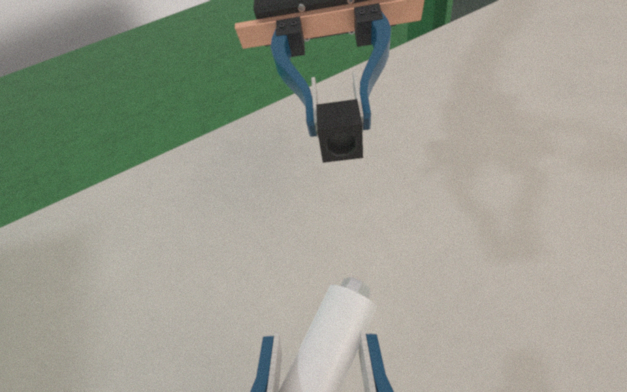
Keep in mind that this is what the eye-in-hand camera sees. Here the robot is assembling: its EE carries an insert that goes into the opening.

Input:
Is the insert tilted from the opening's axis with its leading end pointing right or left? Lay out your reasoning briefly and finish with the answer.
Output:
Leading end at (357, 285)
30 mm back along its center line: (327, 350)
If it were straight, that would be at (366, 359)
The difference has a component of 37.6 px left
At about 2.57 px/mm, that's 37.6 / 2.57 = 14.6 mm
Its tail end leans asin(14.6 / 30) = 29° that way, so its leading end points right
Answer: Right
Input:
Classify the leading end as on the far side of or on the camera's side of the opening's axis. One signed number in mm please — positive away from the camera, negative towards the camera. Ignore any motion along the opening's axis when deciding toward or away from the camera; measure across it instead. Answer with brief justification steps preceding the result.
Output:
Leading end at (357, 285), opening at (341, 144)
Gap along the axis ≈ 67.5 mm
Pushed straight in, it lands at (345, 177)
Its miss has a component of 33.2 px away from the camera
Scale that way ≈ 1.31 px/mm
Offset = 33.2 / 1.31 = 25.3 mm
Answer: 25.3
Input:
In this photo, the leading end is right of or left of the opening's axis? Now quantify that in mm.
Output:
Right, 0.2 mm
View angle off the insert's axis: 68 deg
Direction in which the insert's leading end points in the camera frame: [0.47, -0.70, 0.53]
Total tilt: 29 deg
